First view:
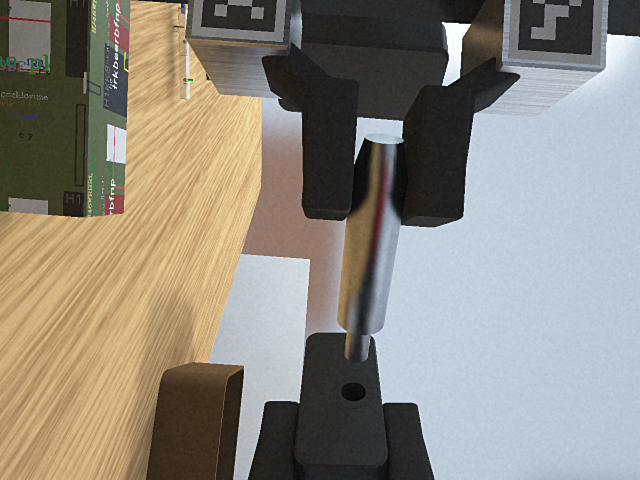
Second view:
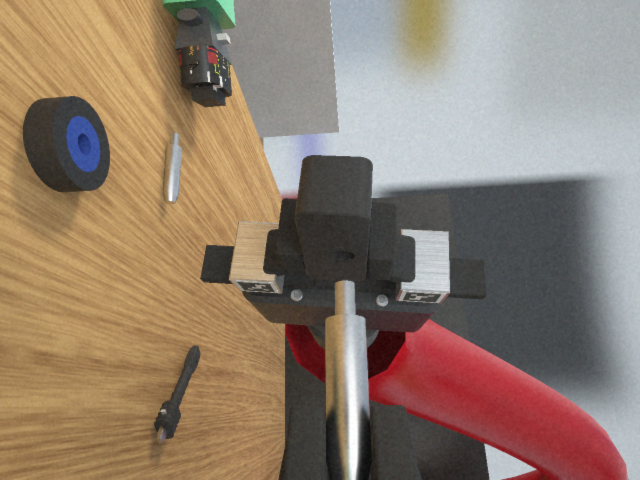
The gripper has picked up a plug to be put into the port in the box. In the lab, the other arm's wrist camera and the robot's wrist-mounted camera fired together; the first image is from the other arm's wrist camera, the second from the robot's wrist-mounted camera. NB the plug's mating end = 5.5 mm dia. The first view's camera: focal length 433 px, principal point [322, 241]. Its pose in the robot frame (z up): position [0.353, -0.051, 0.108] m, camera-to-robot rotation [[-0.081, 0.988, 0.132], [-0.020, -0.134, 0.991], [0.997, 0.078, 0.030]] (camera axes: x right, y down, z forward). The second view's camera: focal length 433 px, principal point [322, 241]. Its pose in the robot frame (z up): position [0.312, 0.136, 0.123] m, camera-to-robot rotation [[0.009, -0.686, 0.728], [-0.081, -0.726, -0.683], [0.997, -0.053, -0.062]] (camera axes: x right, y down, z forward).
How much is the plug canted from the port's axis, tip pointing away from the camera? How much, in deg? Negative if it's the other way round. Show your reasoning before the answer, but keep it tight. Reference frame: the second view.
Tip at [344, 281]
30 mm back along its center line: [347, 395]
If it were straight, that would be at [336, 394]
The difference has a component of 0.5 px further from the camera
At about 0.62 px/mm, that's 0.5 / 0.62 = 0.8 mm
Its rear end leans asin(0.8 / 30) = 2° that way, so its tip points nearer to the camera
Answer: -2

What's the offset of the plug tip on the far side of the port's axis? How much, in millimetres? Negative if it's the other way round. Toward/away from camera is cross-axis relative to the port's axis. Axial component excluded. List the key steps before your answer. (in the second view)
The second view: tip at [344, 281], port at [344, 255]
The first view: tip at [355, 356], port at [353, 391]
Let g be the gap along the axis, d the offset away from the second view's camera, and s the offset to the right in the second view
s ≈ 0.4 mm
In the second view it looks 7.1 mm out along the axis: 0.9 g + 0.44 d = 7.1
In the first view it looks 7.7 mm out along the axis: 0.7 g - 0.71 d = 7.7
Solving: g = 8.9 mm, d = -2.1 mm
Answer: -2.1
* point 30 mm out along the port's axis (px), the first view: [354, 284]
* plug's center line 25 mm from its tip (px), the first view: [367, 265]
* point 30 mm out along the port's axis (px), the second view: [337, 359]
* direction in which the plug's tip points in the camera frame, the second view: [0.00, -0.90, 0.44]
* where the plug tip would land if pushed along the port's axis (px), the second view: [346, 252]
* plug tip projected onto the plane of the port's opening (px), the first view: [355, 385]

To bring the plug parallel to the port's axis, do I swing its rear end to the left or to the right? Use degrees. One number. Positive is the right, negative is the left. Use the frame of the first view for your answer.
-5

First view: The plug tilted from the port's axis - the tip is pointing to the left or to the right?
left
